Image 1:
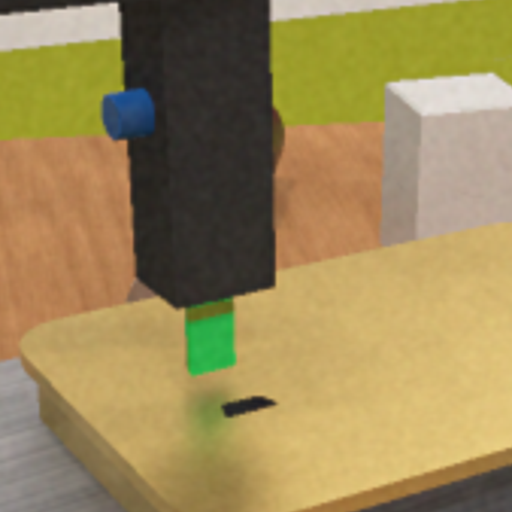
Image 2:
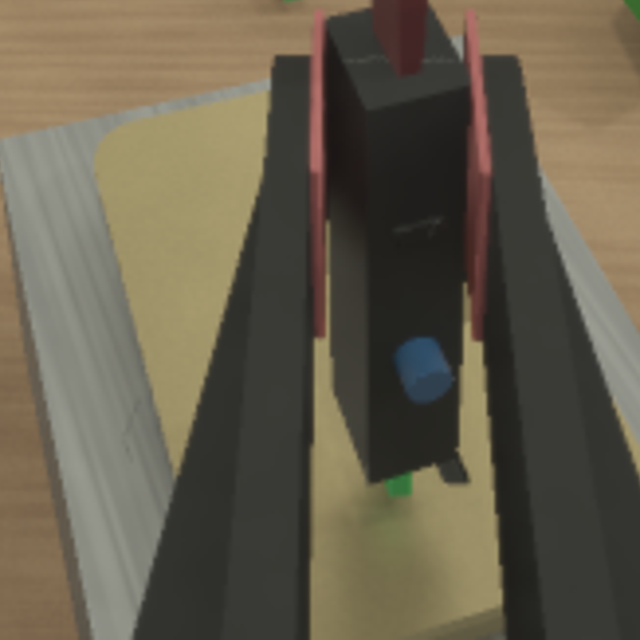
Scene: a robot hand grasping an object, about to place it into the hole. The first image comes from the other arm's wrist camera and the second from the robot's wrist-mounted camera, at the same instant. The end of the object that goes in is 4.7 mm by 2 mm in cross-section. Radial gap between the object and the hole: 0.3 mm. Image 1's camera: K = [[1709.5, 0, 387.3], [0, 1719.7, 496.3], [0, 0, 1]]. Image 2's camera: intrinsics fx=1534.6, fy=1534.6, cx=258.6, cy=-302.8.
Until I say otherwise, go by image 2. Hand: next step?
Move the object 5.0 mm to the right and 3.2 mm away from the viewer. Then push it straight in.
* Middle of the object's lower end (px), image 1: (208, 367)
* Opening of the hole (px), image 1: (246, 405)
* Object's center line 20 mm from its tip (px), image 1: (200, 156)
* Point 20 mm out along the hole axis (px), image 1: (244, 194)
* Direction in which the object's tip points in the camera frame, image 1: [-0.01, 0.87, 0.50]
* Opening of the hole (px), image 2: (448, 461)
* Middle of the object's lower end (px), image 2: (392, 476)
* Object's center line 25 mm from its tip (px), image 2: (394, 300)
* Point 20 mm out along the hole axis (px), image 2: (460, 321)
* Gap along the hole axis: 1.4 mm
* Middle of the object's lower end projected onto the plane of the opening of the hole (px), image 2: (392, 485)
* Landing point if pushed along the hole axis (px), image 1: (209, 380)
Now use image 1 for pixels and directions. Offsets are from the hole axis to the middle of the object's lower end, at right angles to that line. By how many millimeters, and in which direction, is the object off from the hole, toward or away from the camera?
4.9 mm away from the camera
